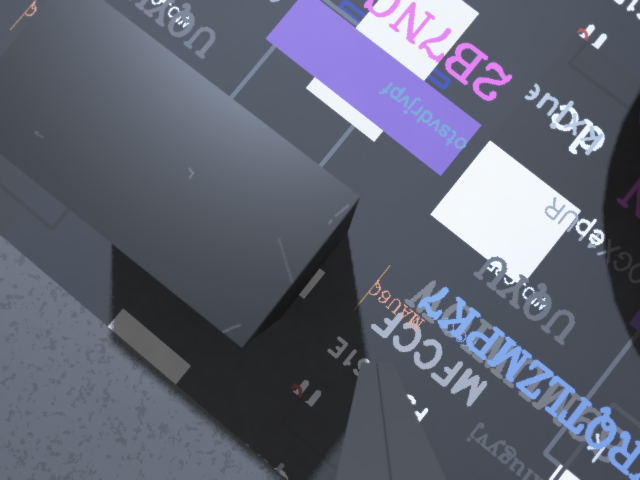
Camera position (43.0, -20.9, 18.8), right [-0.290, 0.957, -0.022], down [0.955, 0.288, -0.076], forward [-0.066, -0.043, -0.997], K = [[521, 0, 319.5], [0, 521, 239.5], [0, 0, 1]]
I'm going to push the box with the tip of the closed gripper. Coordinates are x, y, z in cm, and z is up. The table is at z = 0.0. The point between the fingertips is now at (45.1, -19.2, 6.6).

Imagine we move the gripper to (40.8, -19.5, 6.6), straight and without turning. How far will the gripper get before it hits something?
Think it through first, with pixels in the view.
Path of the gripper's tip: (374, 387) to (413, 205)
Height above the table: 6.6 cm to 6.6 cm
Nothing is in the way.
Answer: All the way

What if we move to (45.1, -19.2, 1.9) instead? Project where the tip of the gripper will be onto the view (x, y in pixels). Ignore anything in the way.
(362, 357)

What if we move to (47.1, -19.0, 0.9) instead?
(348, 413)

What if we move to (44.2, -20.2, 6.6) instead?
(344, 336)

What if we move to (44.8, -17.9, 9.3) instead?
(463, 423)

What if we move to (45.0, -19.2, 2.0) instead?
(363, 354)

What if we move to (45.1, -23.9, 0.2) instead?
(233, 310)

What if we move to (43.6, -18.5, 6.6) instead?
(424, 333)
